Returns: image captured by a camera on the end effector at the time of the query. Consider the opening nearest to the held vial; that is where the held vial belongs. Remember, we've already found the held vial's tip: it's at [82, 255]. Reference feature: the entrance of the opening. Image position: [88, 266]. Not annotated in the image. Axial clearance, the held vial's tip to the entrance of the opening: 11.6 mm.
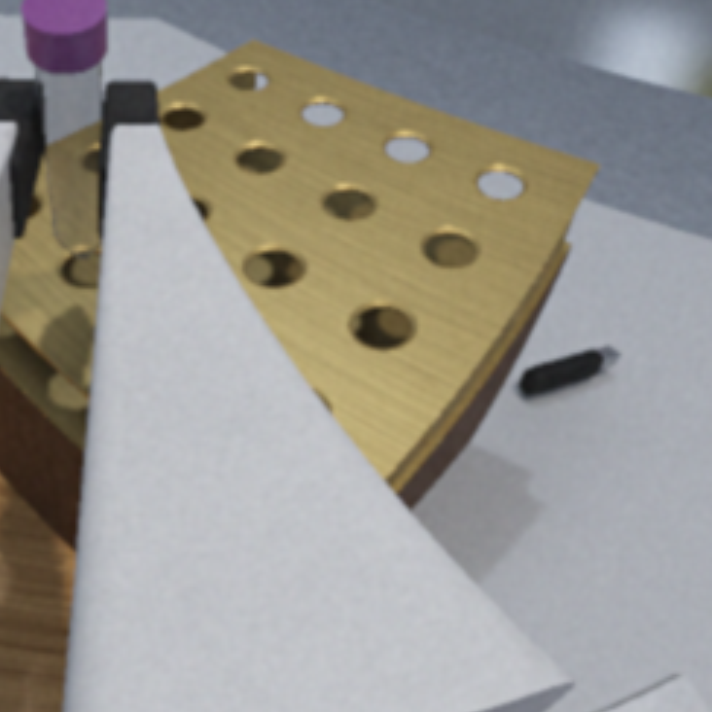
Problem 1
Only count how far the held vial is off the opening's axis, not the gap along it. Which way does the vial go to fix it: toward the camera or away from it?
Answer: Away from the camera, 7.5 mm.
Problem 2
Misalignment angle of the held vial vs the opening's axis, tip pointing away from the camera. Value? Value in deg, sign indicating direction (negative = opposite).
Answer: 12
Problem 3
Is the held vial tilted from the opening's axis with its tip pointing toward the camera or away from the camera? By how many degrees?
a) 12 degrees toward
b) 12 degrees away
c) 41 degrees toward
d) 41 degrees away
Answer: b
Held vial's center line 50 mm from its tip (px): [70, 97]
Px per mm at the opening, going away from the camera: 3.0
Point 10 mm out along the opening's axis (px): [85, 236]
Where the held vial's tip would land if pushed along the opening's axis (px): [86, 289]
